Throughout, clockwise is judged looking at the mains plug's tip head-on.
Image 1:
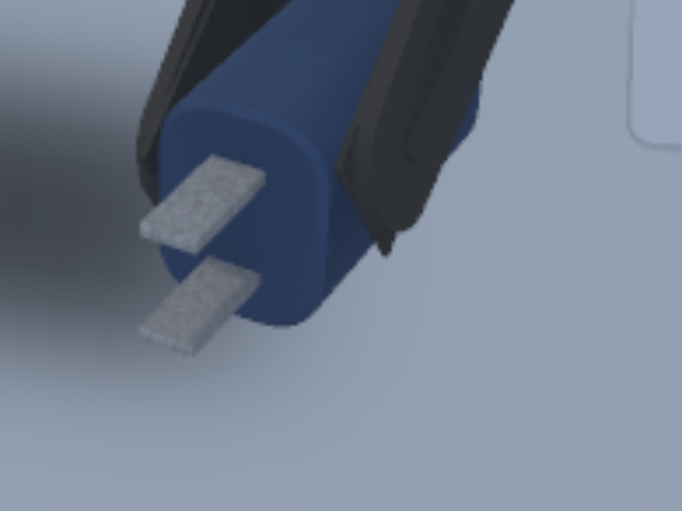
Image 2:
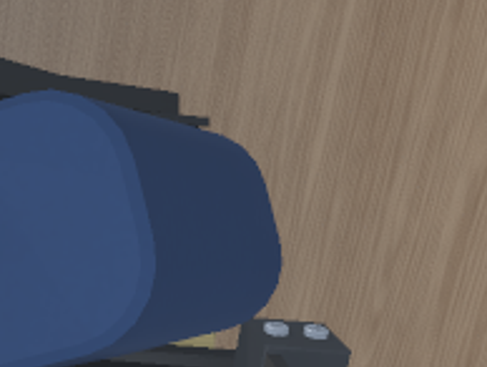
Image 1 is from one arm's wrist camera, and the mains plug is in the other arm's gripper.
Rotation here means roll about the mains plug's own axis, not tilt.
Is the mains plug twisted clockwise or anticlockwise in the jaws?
Clockwise
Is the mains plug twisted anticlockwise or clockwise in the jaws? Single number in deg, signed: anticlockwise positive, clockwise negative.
-15
